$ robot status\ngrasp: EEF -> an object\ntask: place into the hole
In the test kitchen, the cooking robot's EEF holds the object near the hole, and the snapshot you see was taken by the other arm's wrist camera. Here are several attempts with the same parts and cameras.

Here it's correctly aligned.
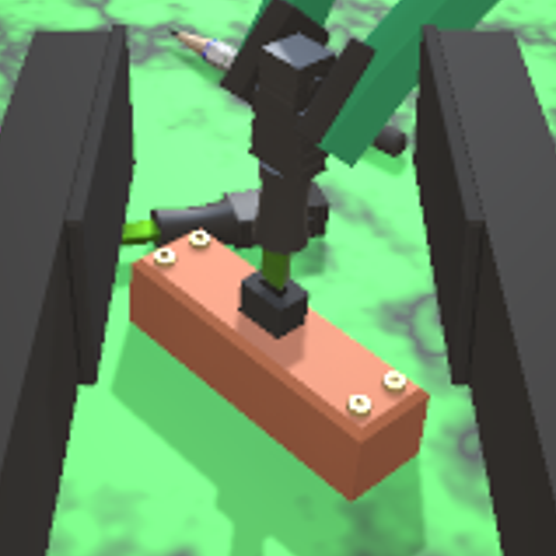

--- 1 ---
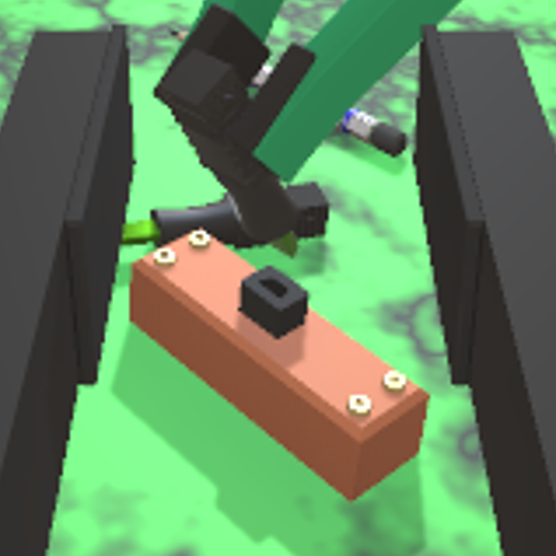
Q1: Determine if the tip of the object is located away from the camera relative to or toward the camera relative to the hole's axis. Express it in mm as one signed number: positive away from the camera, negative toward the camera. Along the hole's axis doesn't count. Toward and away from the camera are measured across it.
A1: -1.2
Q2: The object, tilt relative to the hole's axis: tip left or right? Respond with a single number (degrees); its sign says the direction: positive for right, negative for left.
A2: 20
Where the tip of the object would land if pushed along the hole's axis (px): [283, 291]

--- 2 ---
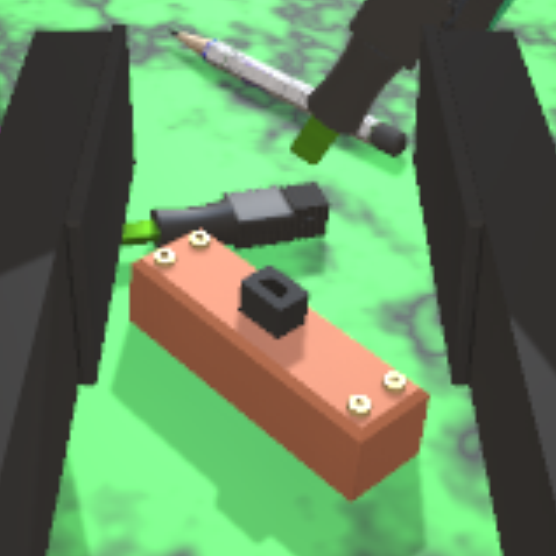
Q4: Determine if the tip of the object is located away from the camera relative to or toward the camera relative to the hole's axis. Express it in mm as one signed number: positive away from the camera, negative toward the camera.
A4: 3.6
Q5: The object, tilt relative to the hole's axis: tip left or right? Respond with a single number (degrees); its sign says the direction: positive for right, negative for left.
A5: -24
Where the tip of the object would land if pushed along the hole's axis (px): [289, 277]

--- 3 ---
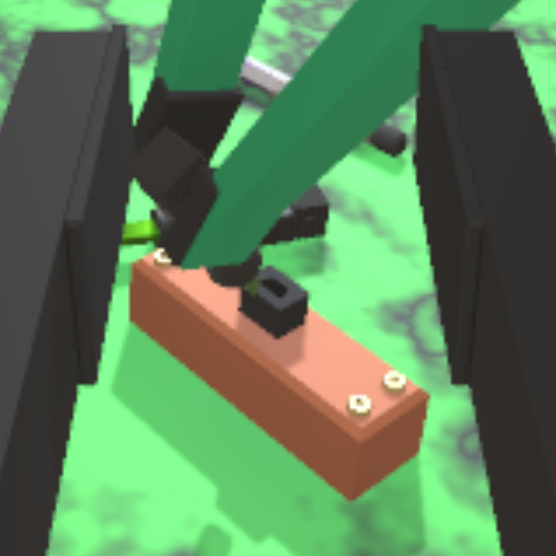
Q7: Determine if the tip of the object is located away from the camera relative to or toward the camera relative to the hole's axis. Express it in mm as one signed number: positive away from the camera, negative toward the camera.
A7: -1.9
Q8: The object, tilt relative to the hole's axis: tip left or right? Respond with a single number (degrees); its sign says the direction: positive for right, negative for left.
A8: 17
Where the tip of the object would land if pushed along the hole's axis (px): [248, 290]

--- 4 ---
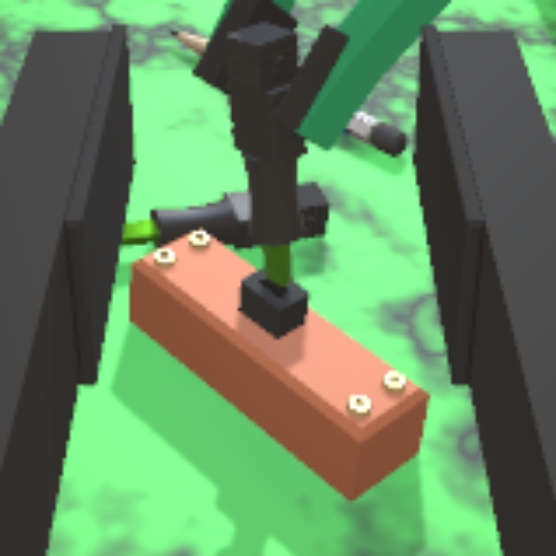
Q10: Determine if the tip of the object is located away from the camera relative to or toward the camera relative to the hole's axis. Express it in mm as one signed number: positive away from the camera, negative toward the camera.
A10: 1.1
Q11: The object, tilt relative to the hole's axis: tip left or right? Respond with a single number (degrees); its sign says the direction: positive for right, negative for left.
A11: 9
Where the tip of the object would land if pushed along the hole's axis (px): [280, 283]

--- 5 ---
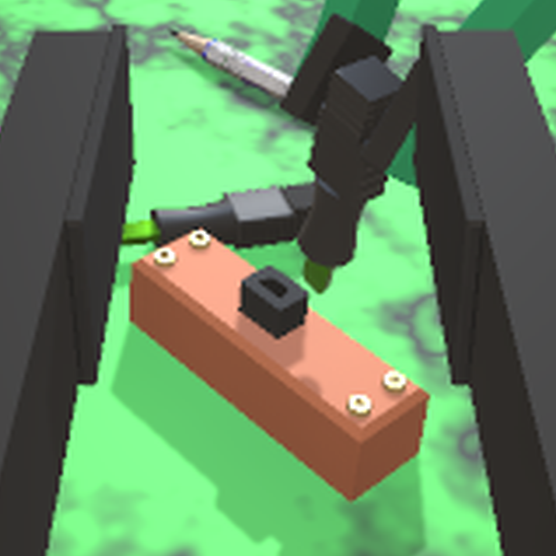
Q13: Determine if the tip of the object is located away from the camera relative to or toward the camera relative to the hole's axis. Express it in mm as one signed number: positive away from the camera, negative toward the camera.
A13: -2.2
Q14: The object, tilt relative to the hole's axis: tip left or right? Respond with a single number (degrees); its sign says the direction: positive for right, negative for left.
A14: -6
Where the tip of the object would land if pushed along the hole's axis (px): [314, 298]

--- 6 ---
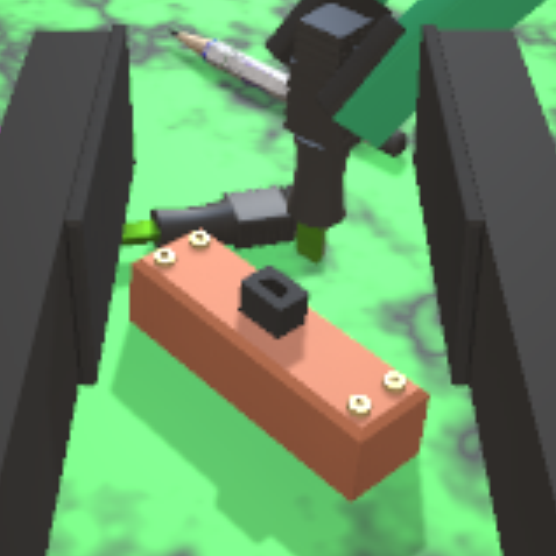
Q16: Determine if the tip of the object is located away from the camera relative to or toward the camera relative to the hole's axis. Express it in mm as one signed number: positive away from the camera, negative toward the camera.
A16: 0.5
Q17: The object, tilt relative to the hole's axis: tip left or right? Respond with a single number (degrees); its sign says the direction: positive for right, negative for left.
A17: 1
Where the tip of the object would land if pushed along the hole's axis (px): [307, 288]

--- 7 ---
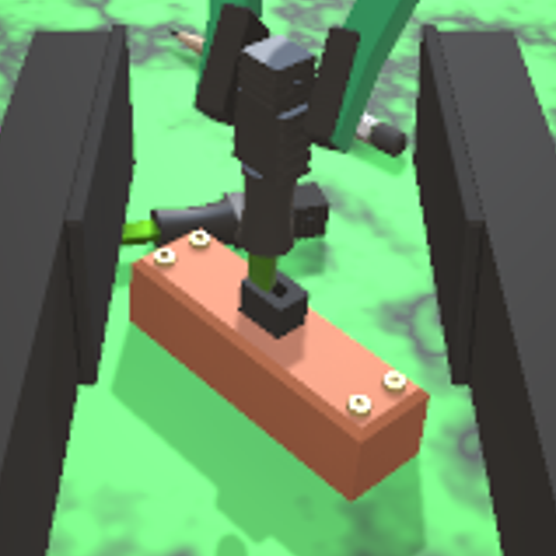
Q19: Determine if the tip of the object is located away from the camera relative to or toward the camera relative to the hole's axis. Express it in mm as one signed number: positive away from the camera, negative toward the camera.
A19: -3.1
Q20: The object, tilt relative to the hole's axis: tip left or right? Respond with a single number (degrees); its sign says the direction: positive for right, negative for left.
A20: 1
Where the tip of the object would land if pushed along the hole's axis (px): [261, 295]
